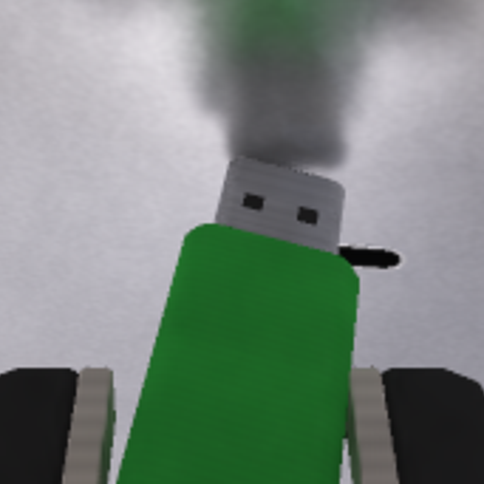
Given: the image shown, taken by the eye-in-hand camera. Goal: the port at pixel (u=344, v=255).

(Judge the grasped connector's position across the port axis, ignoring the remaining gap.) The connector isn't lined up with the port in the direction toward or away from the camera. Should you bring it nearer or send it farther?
Farther
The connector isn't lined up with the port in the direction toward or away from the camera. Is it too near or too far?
Too near
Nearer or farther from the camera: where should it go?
farther
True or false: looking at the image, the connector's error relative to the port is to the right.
False
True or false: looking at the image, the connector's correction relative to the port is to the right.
True
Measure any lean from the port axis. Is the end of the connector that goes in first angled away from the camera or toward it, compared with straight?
away
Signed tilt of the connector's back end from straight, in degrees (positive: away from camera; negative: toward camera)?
-6°
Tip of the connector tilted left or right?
Right
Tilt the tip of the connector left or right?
Left
